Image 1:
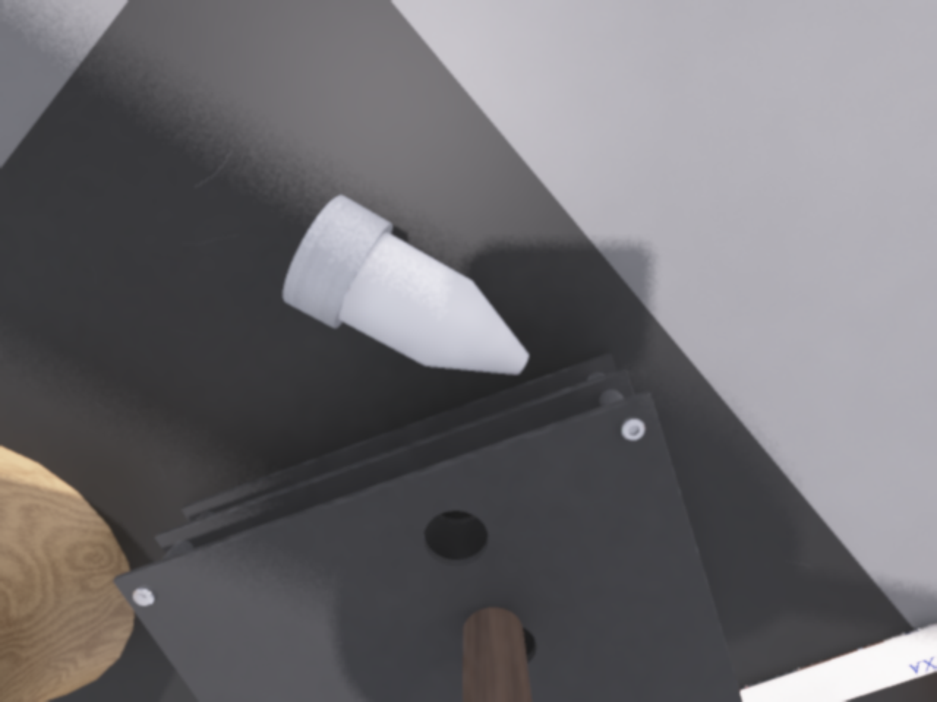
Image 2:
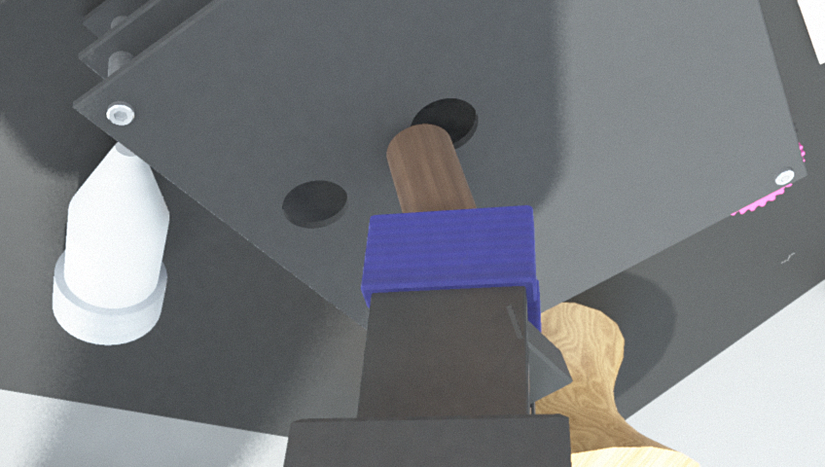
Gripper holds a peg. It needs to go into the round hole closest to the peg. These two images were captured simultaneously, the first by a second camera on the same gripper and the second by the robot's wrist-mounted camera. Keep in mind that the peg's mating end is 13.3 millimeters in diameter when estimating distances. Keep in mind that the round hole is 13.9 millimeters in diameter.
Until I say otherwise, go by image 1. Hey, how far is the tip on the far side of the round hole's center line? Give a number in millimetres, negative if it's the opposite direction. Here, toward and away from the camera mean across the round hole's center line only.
-6
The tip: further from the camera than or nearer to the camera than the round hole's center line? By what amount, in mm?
nearer, 6 mm
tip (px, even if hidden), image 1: [492, 627]
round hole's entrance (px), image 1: [506, 647]
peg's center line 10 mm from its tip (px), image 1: [495, 668]
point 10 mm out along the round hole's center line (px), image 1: [509, 689]
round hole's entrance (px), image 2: [444, 126]
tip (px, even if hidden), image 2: [418, 146]
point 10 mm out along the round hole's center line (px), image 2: [456, 160]
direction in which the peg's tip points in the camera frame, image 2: [-0.21, -0.73, 0.65]
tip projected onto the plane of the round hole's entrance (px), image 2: [418, 146]
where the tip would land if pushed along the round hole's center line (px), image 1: [492, 627]
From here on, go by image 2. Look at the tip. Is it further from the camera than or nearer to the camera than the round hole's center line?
further
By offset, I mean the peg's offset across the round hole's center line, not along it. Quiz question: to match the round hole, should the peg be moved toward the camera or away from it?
Toward it
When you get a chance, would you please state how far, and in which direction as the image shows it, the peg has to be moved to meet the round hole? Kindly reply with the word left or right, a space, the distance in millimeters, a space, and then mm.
right 6 mm
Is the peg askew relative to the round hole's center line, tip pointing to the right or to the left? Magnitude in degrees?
0.0°
